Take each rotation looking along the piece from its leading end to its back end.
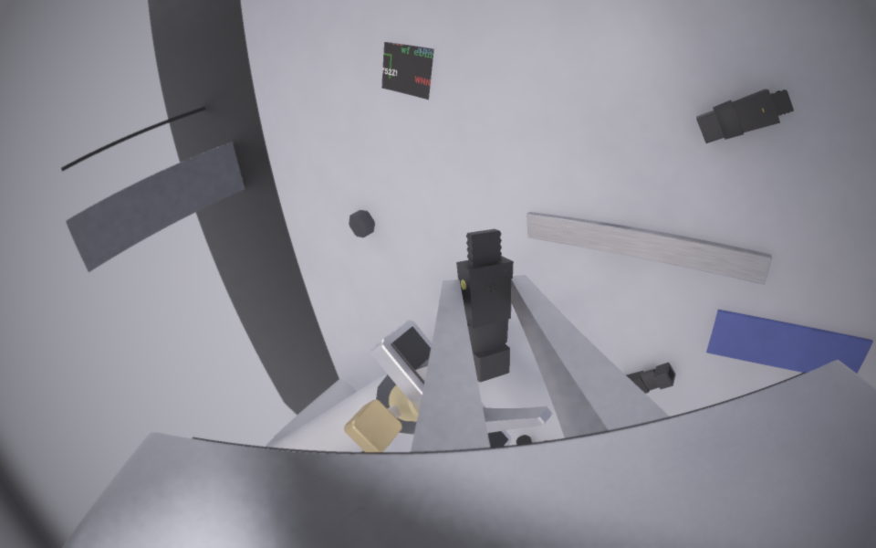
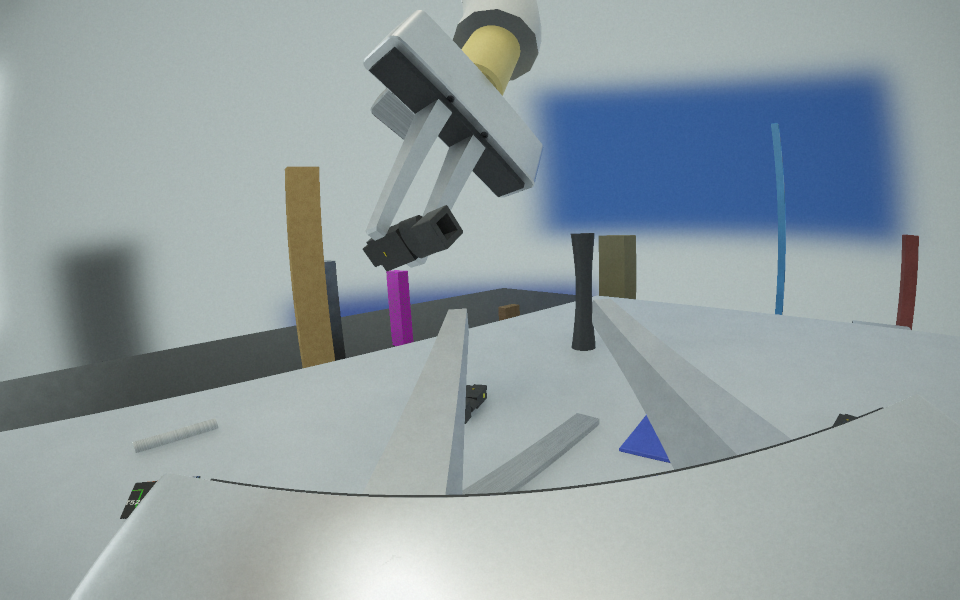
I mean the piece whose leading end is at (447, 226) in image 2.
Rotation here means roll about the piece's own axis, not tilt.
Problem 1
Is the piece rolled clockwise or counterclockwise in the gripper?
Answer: clockwise
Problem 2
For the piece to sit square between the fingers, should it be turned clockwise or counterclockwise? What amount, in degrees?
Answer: counterclockwise, 21°
